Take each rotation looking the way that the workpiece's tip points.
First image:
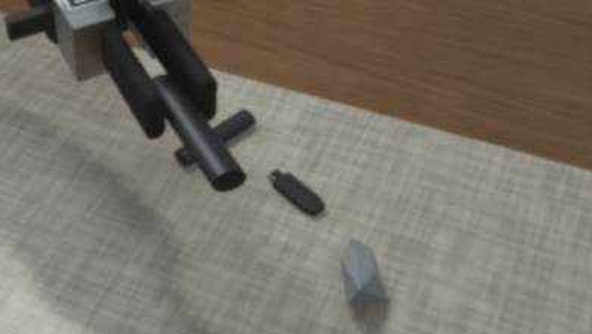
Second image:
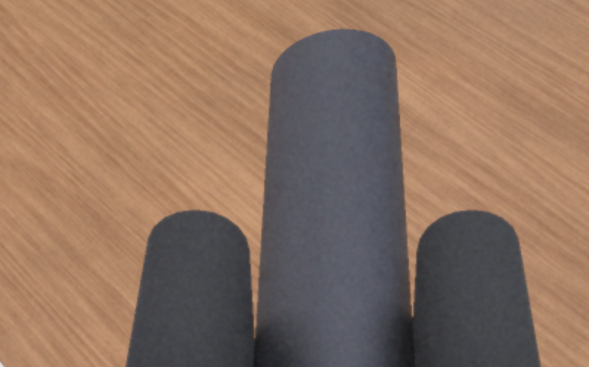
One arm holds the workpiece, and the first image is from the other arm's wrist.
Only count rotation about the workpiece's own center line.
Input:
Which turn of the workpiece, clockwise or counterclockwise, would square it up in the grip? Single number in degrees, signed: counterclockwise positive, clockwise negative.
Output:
-18
